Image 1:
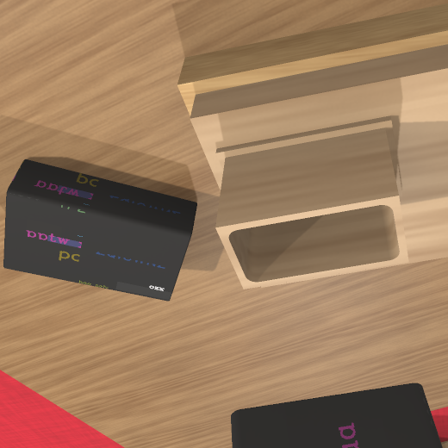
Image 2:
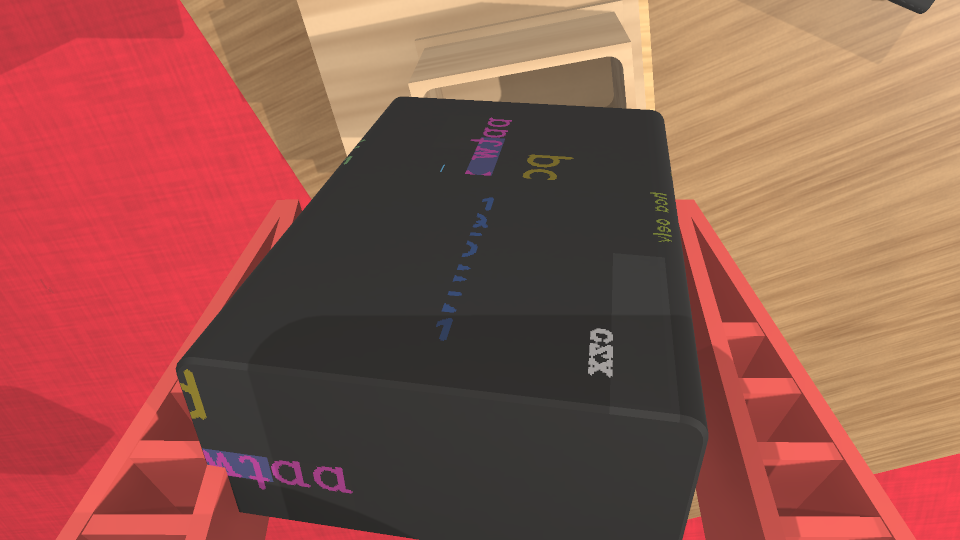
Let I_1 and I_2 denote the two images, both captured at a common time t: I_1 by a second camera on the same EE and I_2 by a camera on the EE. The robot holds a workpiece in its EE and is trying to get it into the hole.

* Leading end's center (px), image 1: (328, 418)
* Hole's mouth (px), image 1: (315, 245)
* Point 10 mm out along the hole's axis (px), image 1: (317, 276)
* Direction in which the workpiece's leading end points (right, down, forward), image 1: [-0.17, -0.65, 0.74]
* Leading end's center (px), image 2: (522, 160)
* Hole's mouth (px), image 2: (526, 119)
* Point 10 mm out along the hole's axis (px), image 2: (526, 137)
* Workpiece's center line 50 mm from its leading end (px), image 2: (451, 401)
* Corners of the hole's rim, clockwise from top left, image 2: (419, 91), (621, 53), (630, 147), (441, 178)
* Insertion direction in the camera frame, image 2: [0.05, -0.53, 0.84]
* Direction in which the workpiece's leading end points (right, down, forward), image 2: [0.17, -0.54, 0.82]
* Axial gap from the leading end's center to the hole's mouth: 41 mm
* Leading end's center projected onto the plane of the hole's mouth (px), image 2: (521, 77)
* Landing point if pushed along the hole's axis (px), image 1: (321, 268)
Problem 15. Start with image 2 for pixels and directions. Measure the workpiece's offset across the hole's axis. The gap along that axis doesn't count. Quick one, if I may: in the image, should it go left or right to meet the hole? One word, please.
right
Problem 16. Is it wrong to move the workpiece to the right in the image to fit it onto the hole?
No
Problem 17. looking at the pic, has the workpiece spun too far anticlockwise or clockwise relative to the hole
clockwise
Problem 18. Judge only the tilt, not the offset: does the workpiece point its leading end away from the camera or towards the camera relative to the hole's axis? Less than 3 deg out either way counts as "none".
none
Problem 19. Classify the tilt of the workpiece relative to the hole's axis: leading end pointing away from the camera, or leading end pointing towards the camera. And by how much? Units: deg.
Towards, 0.9 deg
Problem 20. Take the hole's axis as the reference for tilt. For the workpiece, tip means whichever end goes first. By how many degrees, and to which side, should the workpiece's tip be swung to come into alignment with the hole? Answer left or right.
7.1 degrees, left
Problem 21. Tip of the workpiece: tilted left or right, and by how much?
Right by 7.1°
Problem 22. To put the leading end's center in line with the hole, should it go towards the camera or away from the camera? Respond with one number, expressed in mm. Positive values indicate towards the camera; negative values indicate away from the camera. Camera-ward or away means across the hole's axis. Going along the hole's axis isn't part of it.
-9
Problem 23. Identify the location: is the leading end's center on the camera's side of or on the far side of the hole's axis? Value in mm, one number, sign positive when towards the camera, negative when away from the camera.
9
